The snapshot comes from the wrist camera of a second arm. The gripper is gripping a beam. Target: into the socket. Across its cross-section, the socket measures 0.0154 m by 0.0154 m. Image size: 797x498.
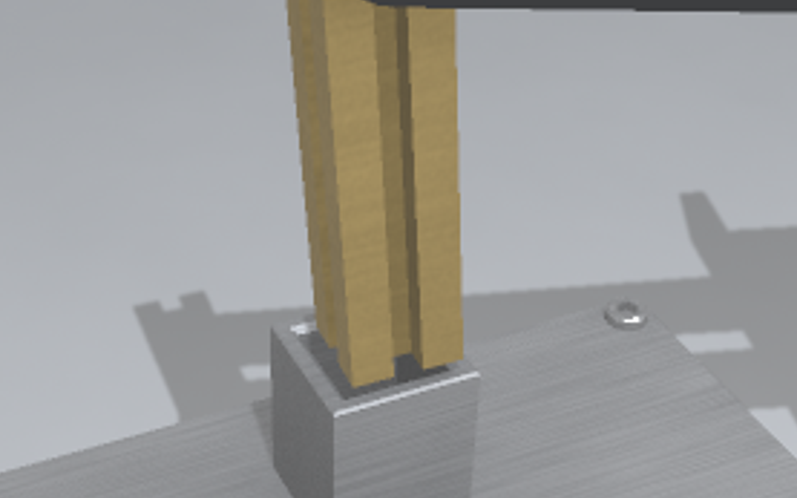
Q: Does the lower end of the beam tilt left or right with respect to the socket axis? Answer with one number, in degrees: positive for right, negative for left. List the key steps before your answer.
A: Lower end at (388, 342)
30 mm back along its center line: (376, 134)
If it were straight, that would be at (396, 139)
The difference has a component of 20.0 px left
At about 8.45 px/mm, that's 20.0 / 8.45 = 2.4 mm
Its upper end leans asin(2.4 / 30) = 5° that way, so its lower end points right
So: 5
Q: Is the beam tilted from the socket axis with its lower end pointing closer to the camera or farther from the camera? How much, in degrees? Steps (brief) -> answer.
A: If it were straight, the beam would be seen about 53° from end-on
It's seen about 55° from end-on
Its upper end leans 55 - 53 = 2° farther from the camera, so its lower end points closer to the camera
So: 2° closer
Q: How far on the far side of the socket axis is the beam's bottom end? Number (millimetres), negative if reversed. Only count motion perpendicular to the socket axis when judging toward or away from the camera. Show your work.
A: Lower end at (388, 342), socket at (373, 347)
Gap along the axis ≈ 3.9 mm
Pushed straight in, it lands at (387, 366)
Its miss has a component of 18.2 px closer to the camera
Scale that way ≈ 4.63 px/mm
Offset = 18.2 / 4.63 = 3.9 mm
So: -3.9
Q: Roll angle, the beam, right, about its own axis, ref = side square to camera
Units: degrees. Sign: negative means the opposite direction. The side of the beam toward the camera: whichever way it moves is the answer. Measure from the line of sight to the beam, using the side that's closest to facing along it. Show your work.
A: Across its lower end, its midline runs from (334, 356) to (442, 328)
Square to the camera, that would run from (331, 346) to (445, 338)
So it's rolled about 18° right
So: 18
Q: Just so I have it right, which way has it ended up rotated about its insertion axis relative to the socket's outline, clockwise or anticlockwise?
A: Clockwise
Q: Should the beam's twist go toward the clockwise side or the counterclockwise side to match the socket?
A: counterclockwise
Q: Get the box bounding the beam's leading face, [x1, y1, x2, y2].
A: [316, 299, 463, 387]
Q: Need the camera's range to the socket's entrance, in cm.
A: 22.6 cm
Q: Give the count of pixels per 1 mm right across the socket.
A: 7.5
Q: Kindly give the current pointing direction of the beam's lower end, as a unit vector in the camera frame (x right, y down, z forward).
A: [0.08, 0.75, 0.66]
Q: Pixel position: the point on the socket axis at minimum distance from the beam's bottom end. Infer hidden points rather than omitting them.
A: (374, 323)
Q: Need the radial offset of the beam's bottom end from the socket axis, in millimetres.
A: 4.4
